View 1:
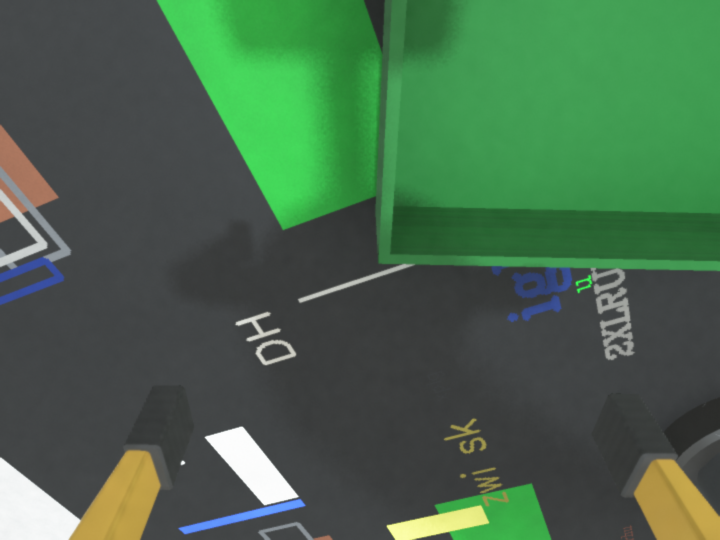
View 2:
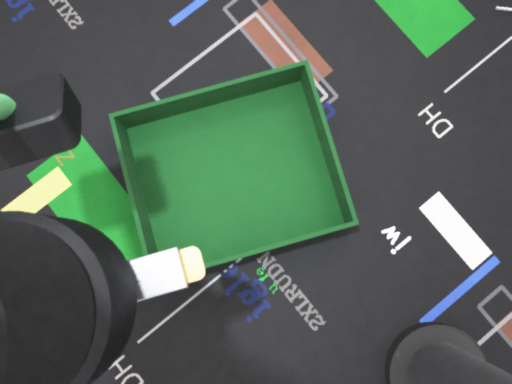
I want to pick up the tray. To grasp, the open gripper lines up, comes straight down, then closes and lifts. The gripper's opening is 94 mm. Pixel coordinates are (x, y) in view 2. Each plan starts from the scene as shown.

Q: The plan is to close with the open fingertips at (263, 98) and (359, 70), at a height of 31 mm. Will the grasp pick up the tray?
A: Yes

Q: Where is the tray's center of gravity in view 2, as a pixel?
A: (233, 173)

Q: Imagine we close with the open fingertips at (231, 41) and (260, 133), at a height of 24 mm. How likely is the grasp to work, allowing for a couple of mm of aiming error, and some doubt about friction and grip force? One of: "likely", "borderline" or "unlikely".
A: likely

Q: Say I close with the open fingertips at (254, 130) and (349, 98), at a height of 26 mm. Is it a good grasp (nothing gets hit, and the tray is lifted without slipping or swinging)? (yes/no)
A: yes

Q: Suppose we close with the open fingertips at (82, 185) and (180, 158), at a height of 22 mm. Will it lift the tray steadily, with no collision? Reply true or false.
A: true

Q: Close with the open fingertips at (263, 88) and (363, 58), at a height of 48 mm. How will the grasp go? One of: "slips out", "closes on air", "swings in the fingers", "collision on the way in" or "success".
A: closes on air

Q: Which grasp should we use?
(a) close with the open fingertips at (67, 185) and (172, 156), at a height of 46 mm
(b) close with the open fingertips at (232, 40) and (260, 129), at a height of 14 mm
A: (b)

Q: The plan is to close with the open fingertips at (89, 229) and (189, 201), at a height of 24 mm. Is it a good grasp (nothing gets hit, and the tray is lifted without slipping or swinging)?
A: Yes
